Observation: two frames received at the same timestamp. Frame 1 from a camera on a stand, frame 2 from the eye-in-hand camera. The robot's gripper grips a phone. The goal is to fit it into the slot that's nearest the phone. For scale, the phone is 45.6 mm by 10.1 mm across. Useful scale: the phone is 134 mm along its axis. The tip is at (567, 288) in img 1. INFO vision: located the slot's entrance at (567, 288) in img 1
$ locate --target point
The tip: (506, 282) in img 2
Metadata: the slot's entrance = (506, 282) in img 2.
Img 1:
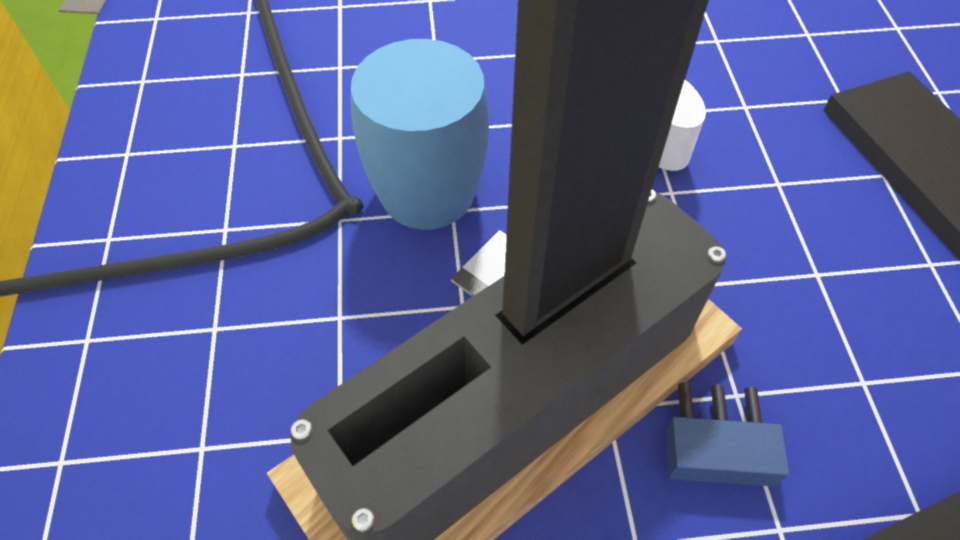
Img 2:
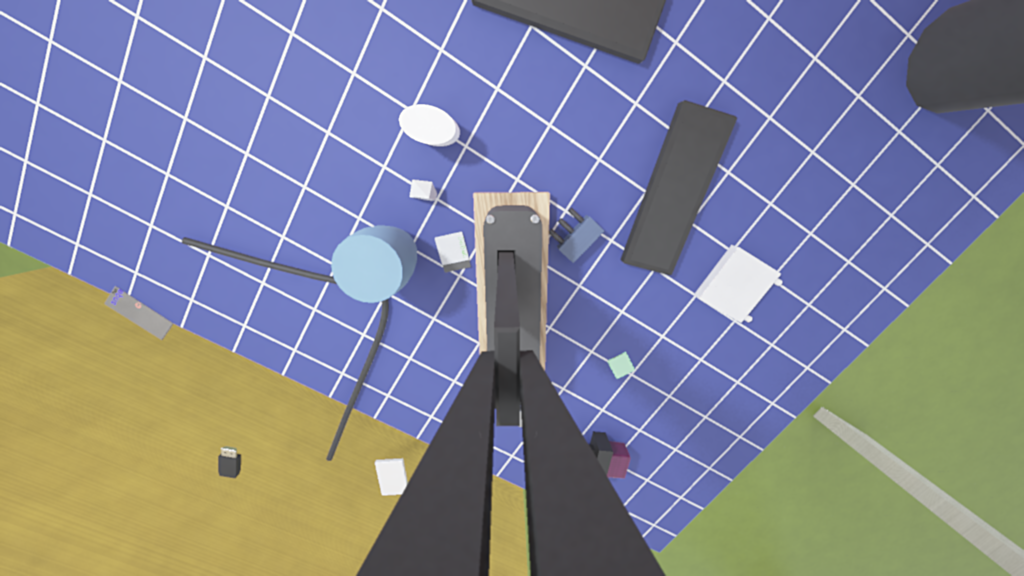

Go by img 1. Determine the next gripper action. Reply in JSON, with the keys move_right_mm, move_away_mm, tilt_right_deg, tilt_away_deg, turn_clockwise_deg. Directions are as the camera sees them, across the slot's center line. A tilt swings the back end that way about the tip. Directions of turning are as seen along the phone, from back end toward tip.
{"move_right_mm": 0.0, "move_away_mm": 0.0, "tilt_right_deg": 0, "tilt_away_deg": 0, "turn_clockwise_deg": 0}
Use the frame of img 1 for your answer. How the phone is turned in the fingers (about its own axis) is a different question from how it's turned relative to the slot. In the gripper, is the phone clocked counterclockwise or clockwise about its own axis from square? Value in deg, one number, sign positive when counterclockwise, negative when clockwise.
0
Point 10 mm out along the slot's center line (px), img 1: (570, 271)
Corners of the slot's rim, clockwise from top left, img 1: (494, 315), (608, 236), (637, 262), (522, 345)
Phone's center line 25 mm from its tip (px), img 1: (576, 242)
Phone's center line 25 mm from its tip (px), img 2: (506, 292)
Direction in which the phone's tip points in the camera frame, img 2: [-0.02, -0.31, 0.95]
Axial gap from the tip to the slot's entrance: 0 mm
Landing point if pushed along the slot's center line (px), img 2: (506, 282)
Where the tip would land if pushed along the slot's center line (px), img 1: (567, 288)
